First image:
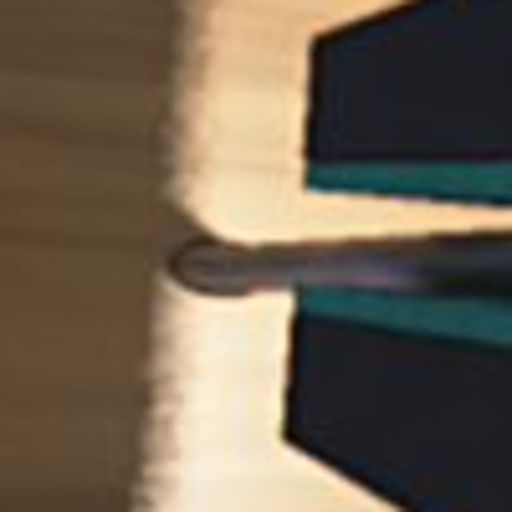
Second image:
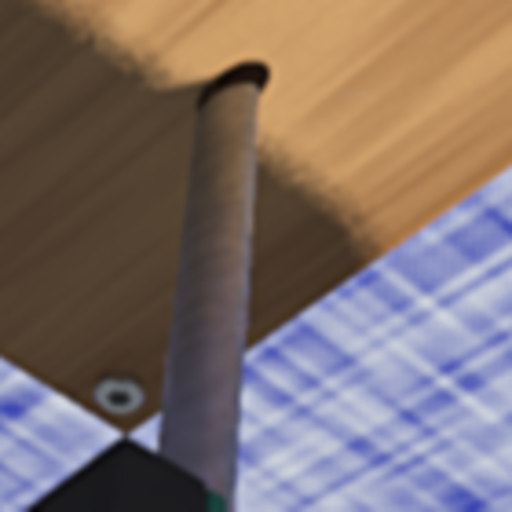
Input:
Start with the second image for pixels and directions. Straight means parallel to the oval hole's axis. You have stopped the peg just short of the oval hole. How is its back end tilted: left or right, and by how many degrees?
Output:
Left, 4°
